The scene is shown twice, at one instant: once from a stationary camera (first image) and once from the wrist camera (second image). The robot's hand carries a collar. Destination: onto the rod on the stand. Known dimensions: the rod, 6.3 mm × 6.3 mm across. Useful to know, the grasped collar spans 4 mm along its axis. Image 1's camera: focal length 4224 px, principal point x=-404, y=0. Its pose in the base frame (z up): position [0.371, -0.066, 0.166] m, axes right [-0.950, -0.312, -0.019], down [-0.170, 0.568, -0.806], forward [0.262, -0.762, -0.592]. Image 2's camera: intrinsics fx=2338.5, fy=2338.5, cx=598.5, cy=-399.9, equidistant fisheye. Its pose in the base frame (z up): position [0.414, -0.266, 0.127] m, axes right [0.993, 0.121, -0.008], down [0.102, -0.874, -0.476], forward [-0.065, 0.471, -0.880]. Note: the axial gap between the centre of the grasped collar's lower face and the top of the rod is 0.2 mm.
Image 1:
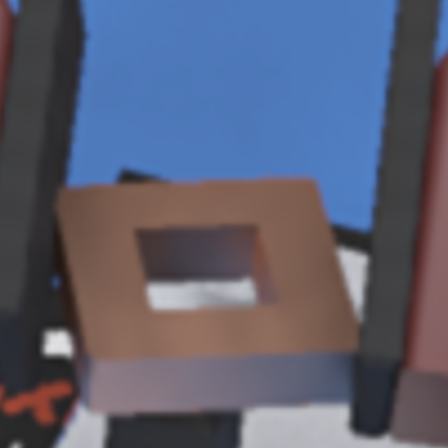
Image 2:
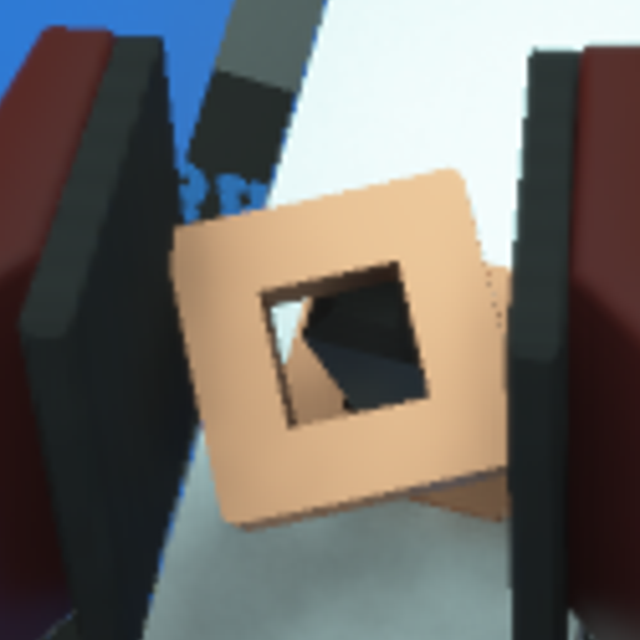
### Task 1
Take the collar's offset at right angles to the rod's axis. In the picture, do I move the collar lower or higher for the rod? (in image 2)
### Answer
Move it higher in the picture.
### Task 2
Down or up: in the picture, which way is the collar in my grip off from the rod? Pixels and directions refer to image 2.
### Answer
down
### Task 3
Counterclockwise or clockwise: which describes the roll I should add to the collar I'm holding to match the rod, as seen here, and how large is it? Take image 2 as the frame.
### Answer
Clockwise, 27.6°.
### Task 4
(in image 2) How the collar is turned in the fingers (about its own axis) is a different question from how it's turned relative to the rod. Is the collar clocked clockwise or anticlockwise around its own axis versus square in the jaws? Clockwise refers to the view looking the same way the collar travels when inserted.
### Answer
Anticlockwise
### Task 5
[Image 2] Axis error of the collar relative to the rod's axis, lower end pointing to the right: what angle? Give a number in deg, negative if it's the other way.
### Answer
0.5
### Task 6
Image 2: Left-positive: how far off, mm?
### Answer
1 mm
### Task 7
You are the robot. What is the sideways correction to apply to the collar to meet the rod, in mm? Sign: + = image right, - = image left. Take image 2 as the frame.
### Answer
+1 mm
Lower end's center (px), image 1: x=199, y=323
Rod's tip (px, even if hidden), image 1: x=179, y=367
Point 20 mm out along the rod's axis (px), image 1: x=203, y=83
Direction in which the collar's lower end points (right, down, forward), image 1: [0.01, 0.81, 0.59]
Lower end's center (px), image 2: x=353, y=358
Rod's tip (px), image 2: x=372, y=288
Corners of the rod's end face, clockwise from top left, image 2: x=349, y=250, x=412, y=266, x=395, y=327, x=332, y=311
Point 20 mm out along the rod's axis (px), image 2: x=325, y=195
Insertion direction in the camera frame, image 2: [0.01, 0.48, 0.88]
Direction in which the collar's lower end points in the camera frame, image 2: [0.02, 0.47, 0.88]
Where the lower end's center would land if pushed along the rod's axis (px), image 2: x=354, y=359
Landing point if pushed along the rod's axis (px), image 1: x=199, y=326
